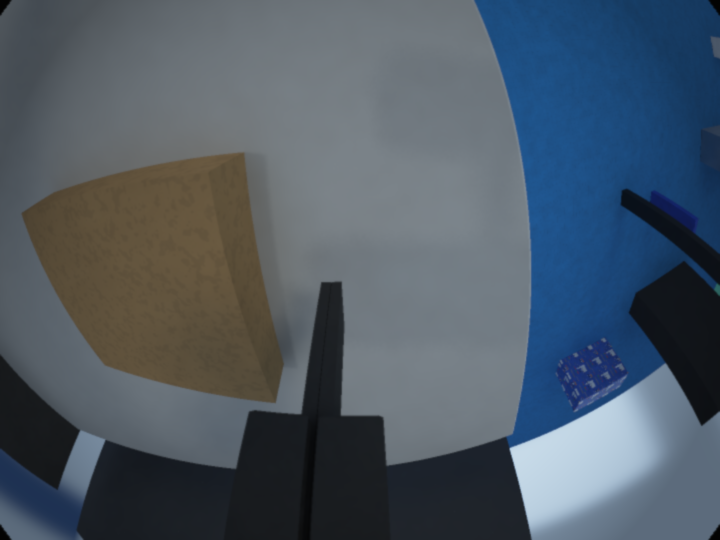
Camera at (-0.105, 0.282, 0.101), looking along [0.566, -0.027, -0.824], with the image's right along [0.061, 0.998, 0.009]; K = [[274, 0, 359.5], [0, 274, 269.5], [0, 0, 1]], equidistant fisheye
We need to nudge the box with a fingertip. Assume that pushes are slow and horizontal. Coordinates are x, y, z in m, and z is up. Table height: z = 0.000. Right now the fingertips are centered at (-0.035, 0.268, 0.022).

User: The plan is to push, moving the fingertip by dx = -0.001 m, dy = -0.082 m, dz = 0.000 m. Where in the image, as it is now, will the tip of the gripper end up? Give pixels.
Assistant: (166, 306)

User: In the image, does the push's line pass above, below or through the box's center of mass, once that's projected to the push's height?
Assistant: Through it

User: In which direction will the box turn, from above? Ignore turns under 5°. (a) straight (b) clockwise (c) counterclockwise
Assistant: a
